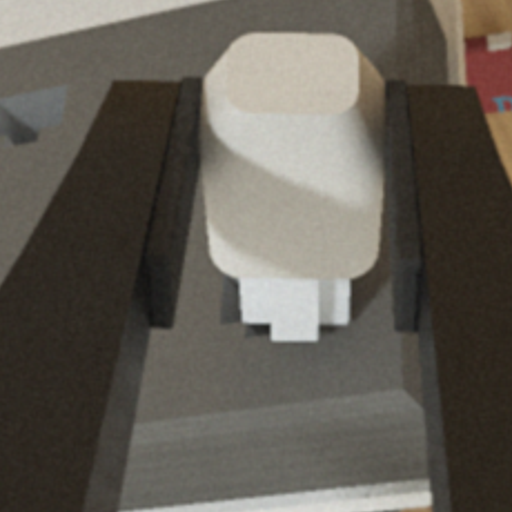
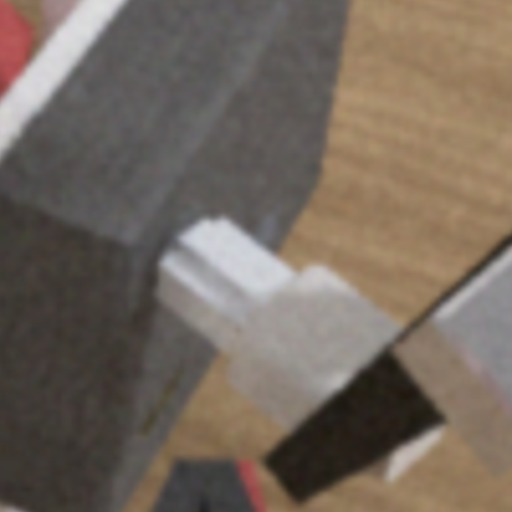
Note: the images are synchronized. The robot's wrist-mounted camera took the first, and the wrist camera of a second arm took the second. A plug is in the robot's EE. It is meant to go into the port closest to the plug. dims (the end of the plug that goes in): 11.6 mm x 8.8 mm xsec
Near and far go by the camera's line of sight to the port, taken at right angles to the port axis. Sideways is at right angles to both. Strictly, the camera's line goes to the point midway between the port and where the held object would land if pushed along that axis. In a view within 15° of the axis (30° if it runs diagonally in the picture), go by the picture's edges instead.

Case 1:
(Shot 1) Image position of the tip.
(296, 298)
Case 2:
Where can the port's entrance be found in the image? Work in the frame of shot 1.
(268, 291)
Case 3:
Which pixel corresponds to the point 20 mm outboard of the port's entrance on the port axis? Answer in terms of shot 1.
(201, 201)
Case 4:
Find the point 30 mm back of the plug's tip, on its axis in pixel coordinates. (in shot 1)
(293, 138)
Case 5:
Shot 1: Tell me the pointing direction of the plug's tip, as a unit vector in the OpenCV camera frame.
[0.00, 0.60, 0.80]
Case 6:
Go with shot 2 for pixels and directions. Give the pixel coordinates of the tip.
(187, 256)
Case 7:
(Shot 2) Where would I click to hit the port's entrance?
(179, 241)
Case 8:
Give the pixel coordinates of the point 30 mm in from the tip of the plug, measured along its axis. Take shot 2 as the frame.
(361, 392)
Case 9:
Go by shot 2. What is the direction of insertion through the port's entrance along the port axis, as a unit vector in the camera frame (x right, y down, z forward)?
[-0.88, -0.35, 0.31]
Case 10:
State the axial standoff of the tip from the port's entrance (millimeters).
3 mm
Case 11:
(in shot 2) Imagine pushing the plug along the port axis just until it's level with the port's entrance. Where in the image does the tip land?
(166, 247)
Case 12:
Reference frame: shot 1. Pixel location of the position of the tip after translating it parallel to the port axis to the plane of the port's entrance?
(305, 311)
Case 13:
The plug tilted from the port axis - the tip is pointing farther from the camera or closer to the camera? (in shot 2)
farther
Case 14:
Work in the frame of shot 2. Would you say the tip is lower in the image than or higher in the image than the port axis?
lower
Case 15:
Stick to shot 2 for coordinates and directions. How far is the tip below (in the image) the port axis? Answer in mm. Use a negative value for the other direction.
1
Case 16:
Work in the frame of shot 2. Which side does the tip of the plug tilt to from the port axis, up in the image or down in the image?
up
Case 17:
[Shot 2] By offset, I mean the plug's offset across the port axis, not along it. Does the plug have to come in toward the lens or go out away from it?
out
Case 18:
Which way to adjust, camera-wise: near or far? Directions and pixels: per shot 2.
Far.
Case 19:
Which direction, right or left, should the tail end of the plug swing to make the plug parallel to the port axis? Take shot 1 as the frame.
left
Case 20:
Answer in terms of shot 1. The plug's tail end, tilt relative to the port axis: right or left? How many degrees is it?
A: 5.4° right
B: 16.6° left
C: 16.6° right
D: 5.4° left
C
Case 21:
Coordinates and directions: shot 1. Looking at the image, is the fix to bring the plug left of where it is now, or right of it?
The fix is to bring it left.
